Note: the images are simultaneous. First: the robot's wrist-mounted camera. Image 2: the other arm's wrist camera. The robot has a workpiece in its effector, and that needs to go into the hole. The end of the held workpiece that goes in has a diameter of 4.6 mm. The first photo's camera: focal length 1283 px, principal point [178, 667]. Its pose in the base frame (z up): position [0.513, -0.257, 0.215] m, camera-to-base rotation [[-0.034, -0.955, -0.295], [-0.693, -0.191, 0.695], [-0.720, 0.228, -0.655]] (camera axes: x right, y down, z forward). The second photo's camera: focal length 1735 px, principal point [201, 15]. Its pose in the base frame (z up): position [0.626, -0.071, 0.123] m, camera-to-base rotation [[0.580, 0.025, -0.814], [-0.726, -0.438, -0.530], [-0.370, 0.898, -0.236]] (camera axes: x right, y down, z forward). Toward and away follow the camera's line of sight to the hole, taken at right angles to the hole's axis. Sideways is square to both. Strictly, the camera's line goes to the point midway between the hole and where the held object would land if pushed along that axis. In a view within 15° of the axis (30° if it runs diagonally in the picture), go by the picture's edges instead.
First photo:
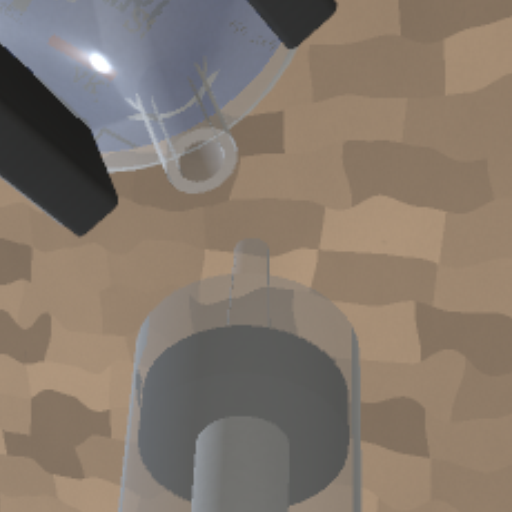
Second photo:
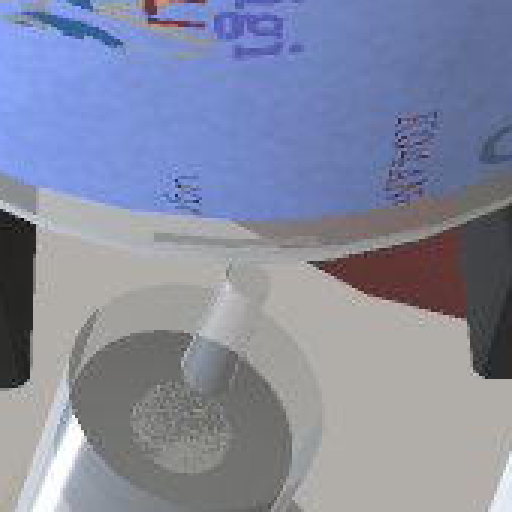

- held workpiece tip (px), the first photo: [251, 251]
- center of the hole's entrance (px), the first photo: [201, 161]
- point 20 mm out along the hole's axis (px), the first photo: [251, 276]
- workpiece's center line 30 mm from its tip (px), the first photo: [241, 466]
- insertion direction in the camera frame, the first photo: [-0.26, -0.82, 0.51]
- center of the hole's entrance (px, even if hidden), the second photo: [235, 167]
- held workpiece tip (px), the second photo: [248, 278]
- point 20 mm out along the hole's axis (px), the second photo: [232, 294]
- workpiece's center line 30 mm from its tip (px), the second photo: [158, 477]
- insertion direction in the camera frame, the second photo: [0.00, -0.59, -0.81]
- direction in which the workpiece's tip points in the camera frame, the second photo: [0.26, -0.71, -0.66]
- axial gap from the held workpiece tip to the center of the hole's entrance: 17.1 mm
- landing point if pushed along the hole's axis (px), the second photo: [252, 167]
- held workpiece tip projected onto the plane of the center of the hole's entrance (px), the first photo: [209, 154]
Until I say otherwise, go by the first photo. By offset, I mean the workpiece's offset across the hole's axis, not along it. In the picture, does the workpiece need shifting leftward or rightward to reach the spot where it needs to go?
It needs shifting leftward.
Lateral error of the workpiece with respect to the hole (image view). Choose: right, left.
Right
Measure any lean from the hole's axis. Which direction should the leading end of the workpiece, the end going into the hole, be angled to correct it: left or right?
left
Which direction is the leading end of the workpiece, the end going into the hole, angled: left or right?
right
